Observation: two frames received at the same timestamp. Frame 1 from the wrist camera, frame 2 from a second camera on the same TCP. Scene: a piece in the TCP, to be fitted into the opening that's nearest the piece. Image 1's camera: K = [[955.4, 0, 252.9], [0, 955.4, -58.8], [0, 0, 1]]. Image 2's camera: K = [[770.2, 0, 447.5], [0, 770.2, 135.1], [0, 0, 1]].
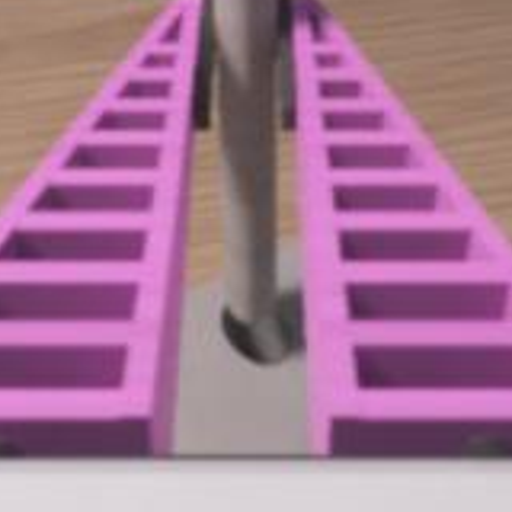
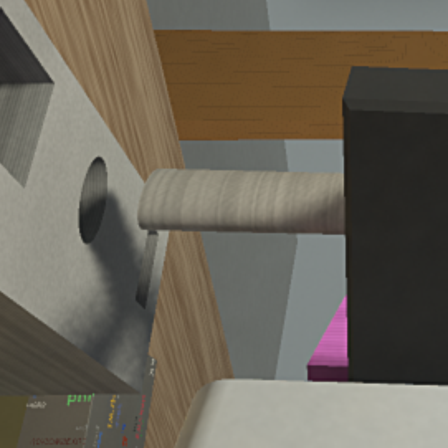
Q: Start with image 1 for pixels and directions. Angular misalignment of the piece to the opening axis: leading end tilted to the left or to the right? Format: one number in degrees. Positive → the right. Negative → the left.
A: -1
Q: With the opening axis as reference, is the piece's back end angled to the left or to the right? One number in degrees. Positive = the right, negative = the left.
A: 1
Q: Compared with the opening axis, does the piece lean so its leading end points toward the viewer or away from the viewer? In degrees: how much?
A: Away, 2°
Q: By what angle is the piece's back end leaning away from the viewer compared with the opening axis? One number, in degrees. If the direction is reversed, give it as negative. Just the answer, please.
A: -2
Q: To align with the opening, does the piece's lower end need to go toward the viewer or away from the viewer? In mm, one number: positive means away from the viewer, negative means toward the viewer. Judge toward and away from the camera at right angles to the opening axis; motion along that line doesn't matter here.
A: 0.8
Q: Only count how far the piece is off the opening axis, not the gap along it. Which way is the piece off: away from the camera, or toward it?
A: toward
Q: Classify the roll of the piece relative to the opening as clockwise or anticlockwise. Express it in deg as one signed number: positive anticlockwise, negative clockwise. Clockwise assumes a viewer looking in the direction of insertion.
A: -32
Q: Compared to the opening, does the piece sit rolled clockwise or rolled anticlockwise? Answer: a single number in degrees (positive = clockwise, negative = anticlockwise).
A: 32
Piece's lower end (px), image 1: (251, 288)
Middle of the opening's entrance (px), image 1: (256, 330)
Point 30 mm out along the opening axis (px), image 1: (251, 194)
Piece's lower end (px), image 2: (152, 198)
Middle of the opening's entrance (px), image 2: (93, 199)
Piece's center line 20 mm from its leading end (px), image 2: (264, 201)
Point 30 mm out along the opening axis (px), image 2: (262, 198)
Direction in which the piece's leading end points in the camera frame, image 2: [-1.00, -0.03, -0.02]
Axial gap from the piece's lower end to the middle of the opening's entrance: 10.7 mm
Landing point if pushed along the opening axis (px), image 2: (91, 198)
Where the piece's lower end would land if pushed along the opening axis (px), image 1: (252, 334)
